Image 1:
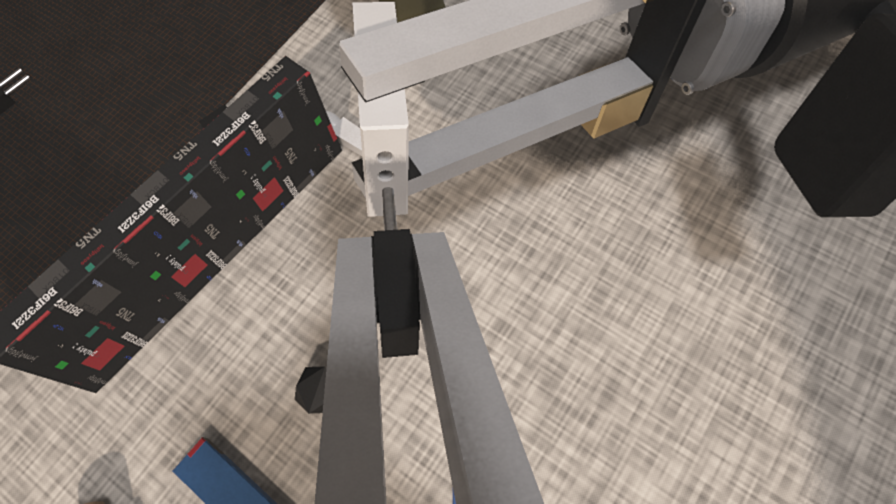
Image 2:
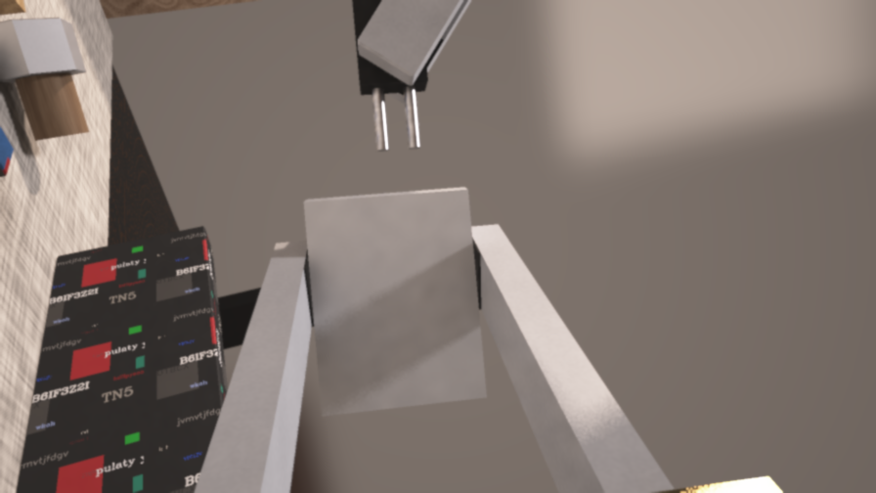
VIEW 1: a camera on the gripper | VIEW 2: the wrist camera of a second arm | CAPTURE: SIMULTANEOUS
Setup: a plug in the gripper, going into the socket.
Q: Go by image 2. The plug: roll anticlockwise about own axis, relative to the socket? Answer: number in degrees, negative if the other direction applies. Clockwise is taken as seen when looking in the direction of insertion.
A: 0
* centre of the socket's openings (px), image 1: [385, 166]
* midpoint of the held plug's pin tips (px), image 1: [388, 199]
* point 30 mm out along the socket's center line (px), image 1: [393, 257]
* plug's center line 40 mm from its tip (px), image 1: [399, 334]
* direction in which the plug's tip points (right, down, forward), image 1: [-0.12, -0.84, 0.52]
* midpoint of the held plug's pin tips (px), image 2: [398, 149]
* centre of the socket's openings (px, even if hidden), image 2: [402, 194]
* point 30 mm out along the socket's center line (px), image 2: [392, 77]
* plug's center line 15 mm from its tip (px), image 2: [393, 90]
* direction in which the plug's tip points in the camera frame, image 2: [0.09, 1.00, -0.02]
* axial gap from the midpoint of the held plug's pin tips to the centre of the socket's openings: 11.6 mm
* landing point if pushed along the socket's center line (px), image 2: [402, 194]
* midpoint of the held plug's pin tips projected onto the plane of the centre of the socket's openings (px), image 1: [385, 166]
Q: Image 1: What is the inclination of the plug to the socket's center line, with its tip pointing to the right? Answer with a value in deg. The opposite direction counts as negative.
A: 0
